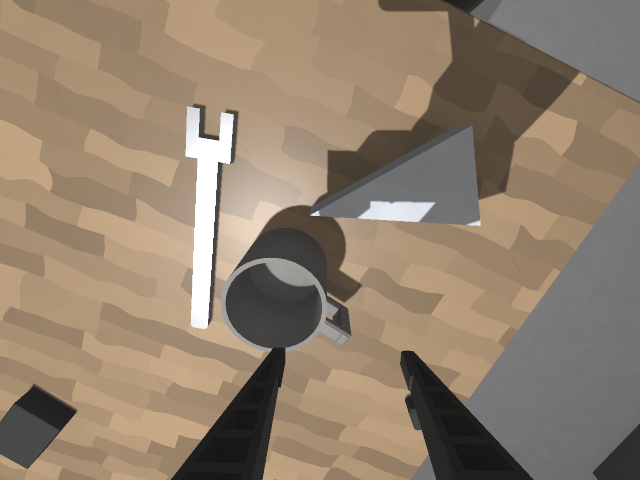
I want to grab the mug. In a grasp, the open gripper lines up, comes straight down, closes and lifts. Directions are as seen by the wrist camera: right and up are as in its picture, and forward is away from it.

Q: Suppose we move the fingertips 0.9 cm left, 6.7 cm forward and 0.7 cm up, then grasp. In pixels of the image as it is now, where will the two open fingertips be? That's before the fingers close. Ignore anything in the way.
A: (282, 310) and (362, 312)

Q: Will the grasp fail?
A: Yes.
